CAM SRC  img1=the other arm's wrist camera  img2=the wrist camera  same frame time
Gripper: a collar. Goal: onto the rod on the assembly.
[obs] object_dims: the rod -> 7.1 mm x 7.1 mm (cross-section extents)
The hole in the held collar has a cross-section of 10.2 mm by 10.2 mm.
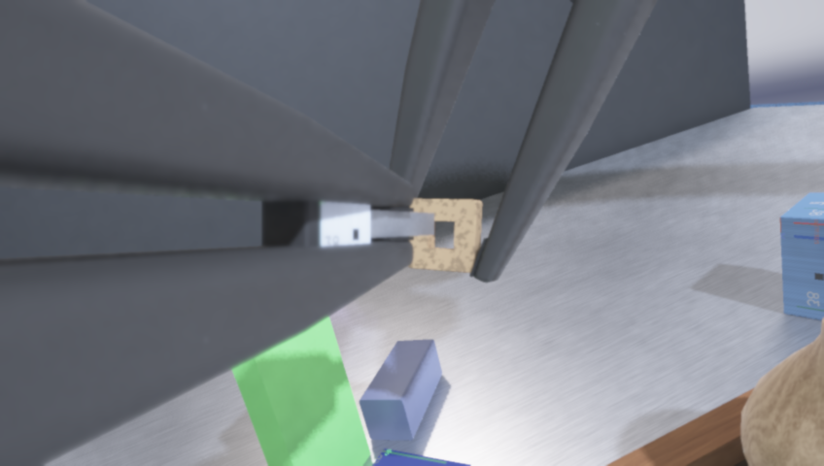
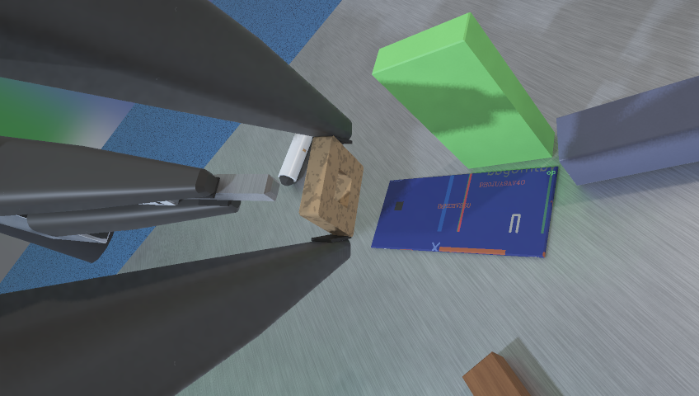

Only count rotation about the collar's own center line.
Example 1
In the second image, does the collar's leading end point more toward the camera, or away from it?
away
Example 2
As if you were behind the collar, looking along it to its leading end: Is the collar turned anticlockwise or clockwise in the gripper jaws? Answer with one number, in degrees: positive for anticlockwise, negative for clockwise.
-19.6
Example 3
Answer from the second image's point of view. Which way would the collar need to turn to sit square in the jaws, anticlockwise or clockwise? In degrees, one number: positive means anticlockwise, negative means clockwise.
19.6
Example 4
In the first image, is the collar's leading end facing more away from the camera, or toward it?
toward
